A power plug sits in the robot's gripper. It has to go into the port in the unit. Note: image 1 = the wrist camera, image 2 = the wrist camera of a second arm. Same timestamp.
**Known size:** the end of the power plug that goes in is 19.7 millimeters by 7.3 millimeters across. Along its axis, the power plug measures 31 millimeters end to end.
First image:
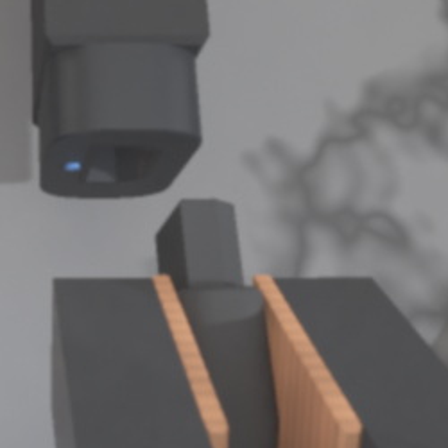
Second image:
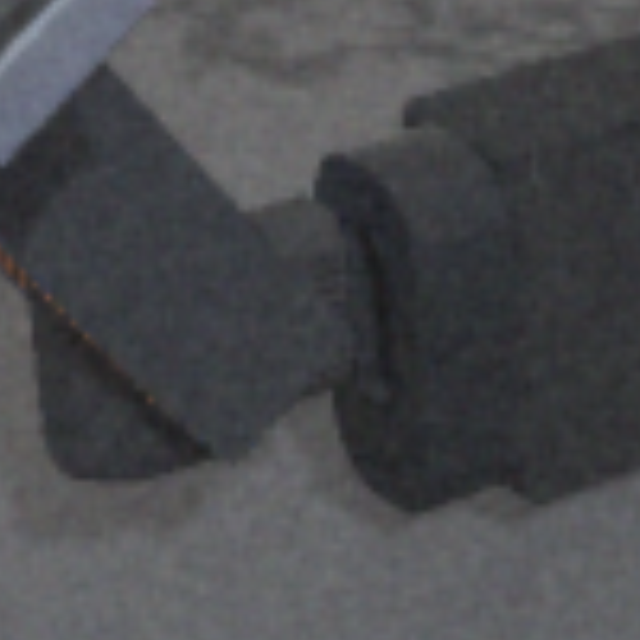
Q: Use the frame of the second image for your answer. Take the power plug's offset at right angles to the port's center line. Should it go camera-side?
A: No.
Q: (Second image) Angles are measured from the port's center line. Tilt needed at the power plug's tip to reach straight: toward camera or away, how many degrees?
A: Toward, 2°
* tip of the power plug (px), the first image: [194, 216]
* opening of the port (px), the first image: [119, 165]
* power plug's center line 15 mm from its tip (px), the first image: [207, 337]
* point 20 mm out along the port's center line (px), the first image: [126, 313]
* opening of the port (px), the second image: [370, 316]
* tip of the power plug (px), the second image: [331, 296]
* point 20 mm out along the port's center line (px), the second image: [202, 370]
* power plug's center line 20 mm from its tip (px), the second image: [155, 347]
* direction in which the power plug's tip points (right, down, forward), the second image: [0.82, -0.22, 0.52]
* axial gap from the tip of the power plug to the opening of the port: 9 mm
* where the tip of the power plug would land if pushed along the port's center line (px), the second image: [406, 272]
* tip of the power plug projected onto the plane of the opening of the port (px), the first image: [188, 150]
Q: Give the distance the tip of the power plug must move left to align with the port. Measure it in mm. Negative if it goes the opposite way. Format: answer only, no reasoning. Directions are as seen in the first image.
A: 10
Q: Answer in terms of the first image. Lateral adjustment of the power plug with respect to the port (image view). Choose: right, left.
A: Left
